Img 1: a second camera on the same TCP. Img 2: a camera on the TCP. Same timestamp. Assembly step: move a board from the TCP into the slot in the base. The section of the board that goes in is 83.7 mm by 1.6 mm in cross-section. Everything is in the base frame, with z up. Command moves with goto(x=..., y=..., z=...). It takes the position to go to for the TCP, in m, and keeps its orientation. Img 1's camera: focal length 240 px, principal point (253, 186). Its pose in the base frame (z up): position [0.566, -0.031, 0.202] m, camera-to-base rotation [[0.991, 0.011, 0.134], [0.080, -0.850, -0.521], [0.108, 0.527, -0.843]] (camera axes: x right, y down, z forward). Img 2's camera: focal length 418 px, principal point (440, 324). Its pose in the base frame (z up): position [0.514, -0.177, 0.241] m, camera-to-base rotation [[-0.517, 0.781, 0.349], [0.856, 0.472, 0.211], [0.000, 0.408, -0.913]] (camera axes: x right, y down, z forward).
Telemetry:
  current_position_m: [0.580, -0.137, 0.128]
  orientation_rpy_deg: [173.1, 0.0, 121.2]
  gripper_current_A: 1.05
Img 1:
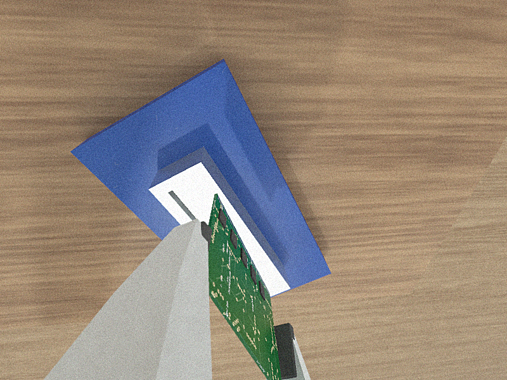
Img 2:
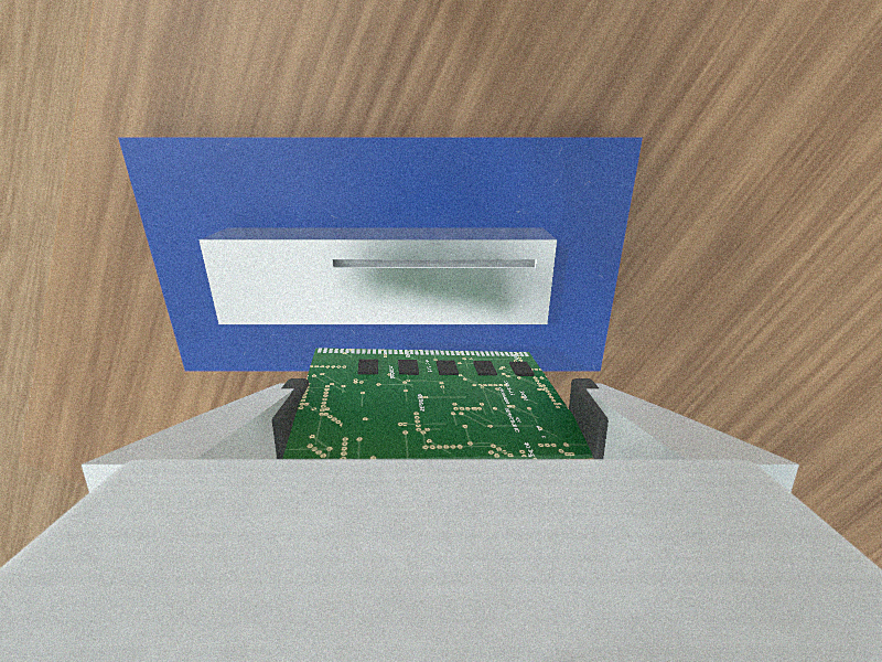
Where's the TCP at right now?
[0.580, -0.137, 0.128]

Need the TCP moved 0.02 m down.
goto(x=0.580, y=-0.137, z=0.108)
